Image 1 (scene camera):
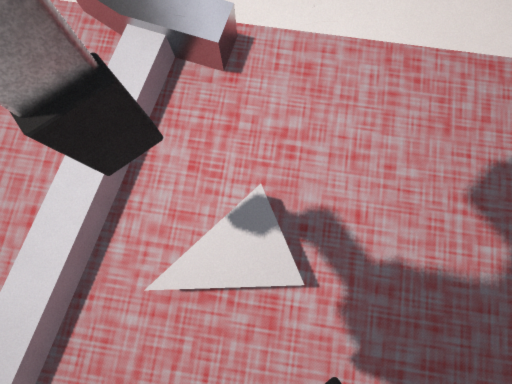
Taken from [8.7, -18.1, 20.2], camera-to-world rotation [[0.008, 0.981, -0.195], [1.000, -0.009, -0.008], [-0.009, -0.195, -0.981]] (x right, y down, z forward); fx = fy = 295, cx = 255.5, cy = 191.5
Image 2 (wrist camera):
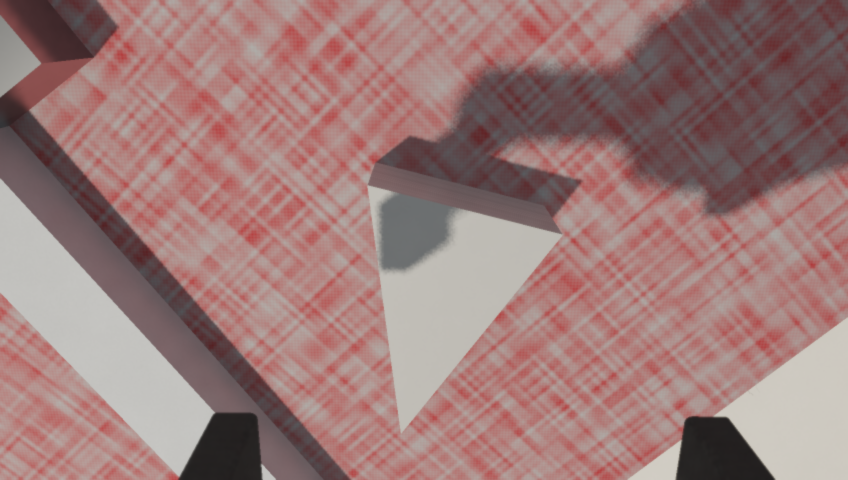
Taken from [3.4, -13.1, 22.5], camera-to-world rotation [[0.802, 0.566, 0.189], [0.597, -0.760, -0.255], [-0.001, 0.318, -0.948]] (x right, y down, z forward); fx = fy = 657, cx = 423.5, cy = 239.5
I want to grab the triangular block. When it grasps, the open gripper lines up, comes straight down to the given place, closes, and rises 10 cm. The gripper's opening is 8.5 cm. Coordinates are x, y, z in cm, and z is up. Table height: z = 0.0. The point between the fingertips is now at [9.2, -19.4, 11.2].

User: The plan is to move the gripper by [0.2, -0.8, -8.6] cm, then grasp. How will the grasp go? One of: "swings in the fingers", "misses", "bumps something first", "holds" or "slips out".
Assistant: holds

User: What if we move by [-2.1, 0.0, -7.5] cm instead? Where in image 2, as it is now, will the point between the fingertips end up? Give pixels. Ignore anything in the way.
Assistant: [399, 269]

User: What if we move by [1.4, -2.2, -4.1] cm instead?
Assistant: [450, 443]
